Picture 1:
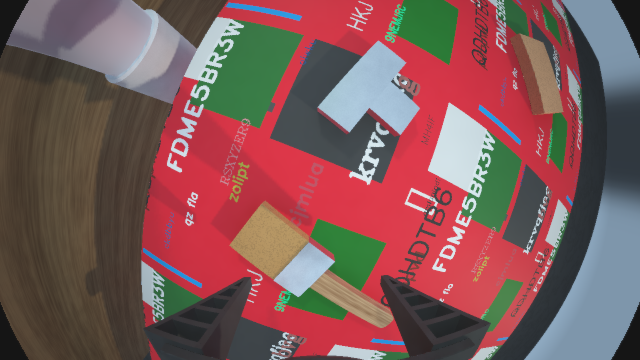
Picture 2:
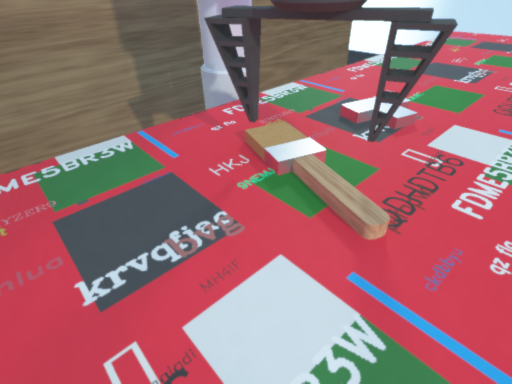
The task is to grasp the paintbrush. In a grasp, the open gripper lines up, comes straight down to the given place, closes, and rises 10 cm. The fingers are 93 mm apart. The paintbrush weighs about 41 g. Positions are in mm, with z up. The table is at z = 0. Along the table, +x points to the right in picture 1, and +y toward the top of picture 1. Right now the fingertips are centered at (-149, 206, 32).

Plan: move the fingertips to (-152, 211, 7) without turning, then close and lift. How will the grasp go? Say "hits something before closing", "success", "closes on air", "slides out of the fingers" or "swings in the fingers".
hits something before closing

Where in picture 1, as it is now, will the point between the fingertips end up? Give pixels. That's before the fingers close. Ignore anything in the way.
(311, 262)

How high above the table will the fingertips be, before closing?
7 mm

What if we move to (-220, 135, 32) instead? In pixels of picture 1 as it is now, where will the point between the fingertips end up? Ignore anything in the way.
(237, 341)

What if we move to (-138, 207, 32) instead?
(331, 282)
